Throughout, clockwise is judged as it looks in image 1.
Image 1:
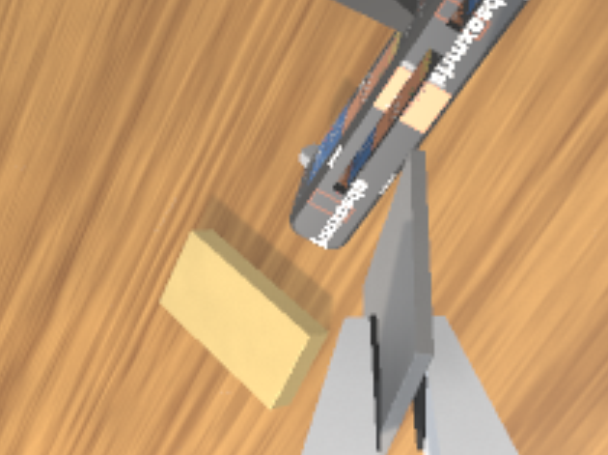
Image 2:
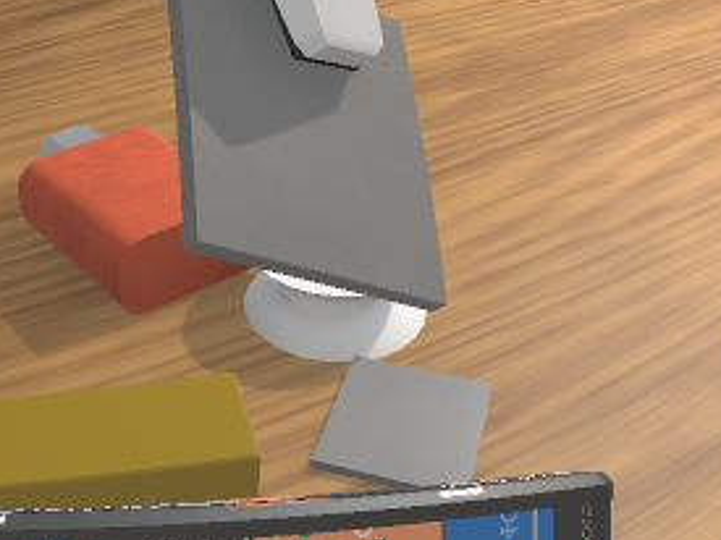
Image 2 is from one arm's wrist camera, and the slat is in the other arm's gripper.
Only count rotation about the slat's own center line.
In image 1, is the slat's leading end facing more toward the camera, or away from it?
Away

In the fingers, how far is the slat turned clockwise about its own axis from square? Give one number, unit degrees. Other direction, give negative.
12
